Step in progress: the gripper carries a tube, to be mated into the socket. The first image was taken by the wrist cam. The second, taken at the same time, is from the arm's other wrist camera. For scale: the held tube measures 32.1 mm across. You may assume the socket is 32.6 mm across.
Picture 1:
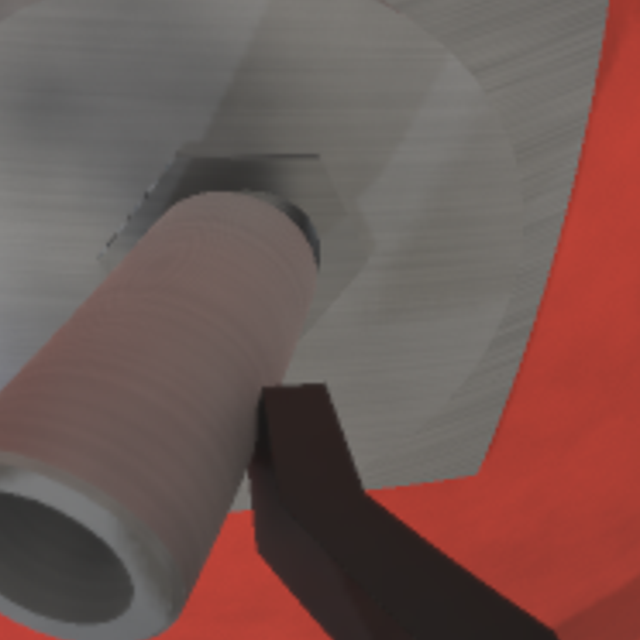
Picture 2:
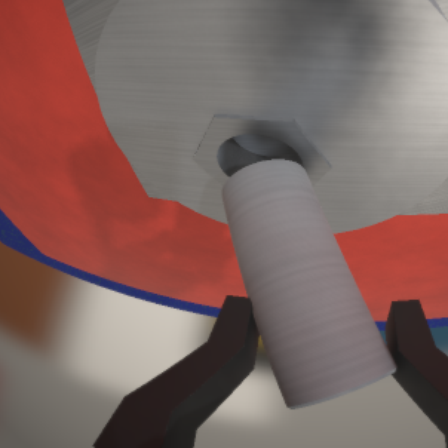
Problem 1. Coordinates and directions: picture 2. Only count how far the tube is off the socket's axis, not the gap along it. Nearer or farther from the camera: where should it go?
nearer
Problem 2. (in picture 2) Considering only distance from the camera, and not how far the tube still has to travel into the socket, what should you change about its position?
Move it closer to the camera
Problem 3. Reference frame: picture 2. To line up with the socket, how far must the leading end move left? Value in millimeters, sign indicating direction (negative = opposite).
+3.6
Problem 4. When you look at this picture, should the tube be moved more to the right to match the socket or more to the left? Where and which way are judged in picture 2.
left
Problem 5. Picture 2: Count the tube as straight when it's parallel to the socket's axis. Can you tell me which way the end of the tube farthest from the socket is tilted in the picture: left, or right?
Right
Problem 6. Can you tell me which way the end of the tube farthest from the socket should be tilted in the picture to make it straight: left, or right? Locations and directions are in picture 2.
Left
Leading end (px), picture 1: (228, 271)
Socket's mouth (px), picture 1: (237, 263)
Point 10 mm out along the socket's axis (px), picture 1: (244, 292)
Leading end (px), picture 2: (265, 188)
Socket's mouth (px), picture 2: (259, 164)
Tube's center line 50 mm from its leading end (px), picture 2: (312, 320)
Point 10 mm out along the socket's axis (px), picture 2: (255, 186)
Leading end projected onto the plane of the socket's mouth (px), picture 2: (268, 171)
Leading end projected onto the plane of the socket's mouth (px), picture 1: (223, 248)
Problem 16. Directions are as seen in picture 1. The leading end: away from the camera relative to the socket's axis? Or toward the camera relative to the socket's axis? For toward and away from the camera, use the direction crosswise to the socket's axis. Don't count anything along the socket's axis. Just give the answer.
Toward
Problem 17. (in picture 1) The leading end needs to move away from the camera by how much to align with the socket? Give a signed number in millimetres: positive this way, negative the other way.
+4.1
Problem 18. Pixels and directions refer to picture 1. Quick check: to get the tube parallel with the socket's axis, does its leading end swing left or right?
Left
